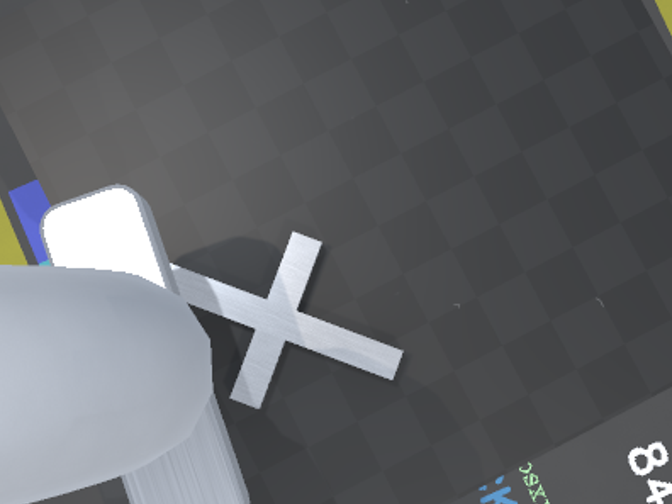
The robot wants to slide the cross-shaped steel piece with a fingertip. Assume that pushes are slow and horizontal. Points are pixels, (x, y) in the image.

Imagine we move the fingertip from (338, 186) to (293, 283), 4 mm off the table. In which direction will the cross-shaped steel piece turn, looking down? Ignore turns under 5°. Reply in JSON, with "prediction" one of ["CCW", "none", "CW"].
{"prediction": "none"}
